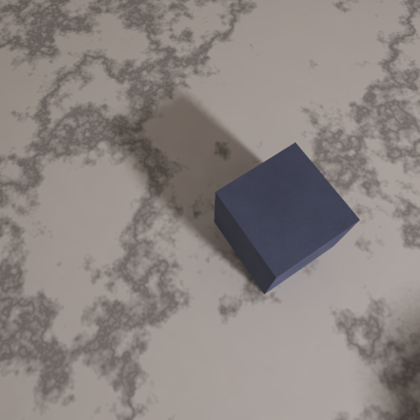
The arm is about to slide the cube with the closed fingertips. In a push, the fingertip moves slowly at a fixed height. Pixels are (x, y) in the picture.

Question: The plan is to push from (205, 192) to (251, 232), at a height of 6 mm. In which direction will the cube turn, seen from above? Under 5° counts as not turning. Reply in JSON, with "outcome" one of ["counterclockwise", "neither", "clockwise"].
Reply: {"outcome": "counterclockwise"}
